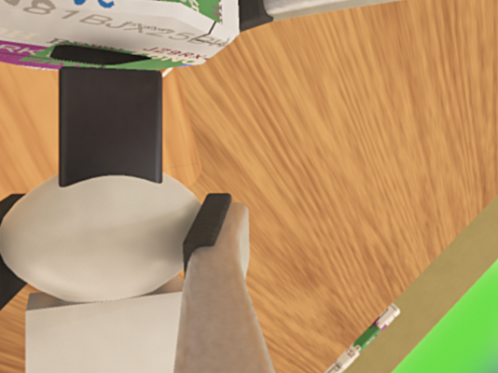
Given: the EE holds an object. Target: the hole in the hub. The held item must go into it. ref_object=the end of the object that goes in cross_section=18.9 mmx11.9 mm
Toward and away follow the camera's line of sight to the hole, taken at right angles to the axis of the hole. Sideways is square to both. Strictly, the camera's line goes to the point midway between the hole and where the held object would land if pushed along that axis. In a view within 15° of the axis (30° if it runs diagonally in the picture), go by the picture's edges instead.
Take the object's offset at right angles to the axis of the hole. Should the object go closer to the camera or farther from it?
Farther
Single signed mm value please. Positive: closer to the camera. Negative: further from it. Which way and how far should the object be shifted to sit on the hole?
-11.3
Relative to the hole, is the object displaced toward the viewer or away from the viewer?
Toward the viewer
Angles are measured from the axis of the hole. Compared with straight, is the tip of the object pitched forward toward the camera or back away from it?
The tip is pitched forward toward the camera.
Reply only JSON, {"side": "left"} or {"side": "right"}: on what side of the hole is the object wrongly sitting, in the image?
{"side": "right"}
